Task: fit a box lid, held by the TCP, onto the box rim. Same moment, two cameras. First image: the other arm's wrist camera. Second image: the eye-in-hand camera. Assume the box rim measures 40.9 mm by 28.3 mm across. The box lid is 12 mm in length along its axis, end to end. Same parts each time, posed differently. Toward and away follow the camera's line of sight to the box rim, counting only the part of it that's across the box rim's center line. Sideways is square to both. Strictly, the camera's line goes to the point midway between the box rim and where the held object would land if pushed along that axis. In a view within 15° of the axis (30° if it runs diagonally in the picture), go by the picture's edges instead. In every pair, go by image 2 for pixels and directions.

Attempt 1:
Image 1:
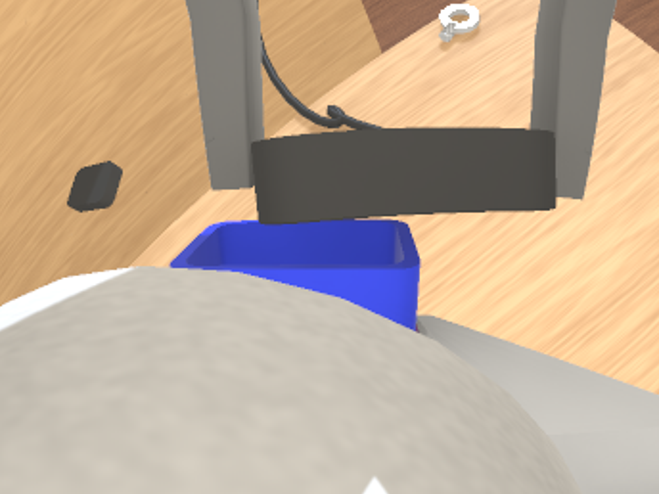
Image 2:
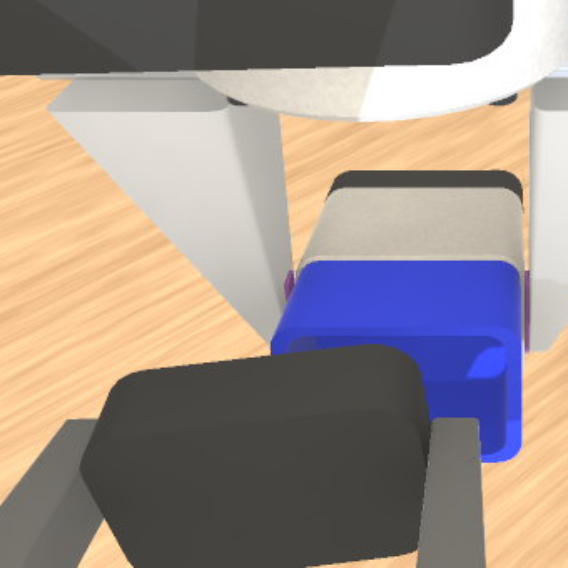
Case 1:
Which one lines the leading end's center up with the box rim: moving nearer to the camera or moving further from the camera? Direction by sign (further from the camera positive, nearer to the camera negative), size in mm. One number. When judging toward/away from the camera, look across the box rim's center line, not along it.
-6.5

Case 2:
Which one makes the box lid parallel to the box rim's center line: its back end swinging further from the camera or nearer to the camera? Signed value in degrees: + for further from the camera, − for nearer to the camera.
-7

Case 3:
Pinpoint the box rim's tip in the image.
[399, 397]

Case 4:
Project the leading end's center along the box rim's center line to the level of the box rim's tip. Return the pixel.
[290, 405]

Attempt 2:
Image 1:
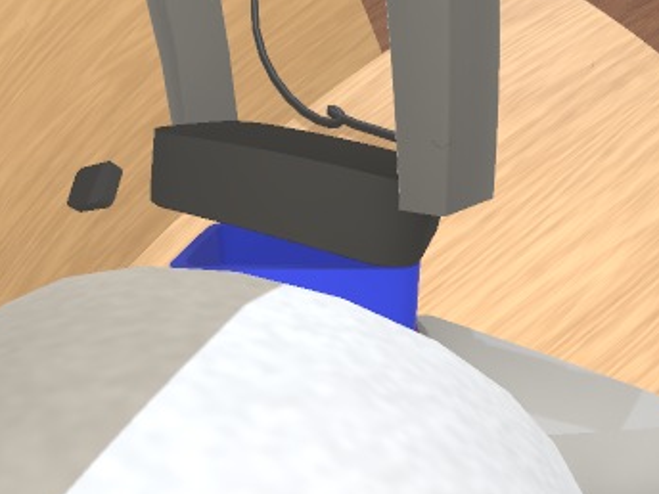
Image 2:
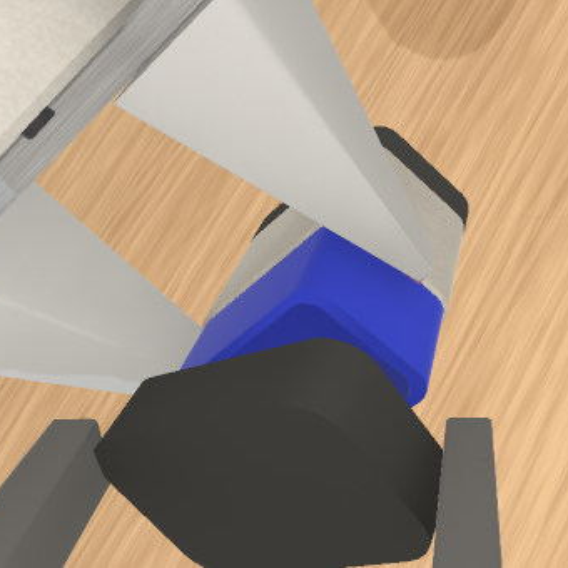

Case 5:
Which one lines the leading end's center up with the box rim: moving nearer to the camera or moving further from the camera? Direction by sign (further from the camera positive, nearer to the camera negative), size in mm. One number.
-1.1

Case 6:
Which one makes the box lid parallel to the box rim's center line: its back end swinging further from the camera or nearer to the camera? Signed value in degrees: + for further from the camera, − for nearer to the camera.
-10

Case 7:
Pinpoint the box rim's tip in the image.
[290, 399]

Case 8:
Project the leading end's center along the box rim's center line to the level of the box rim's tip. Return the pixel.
[301, 408]
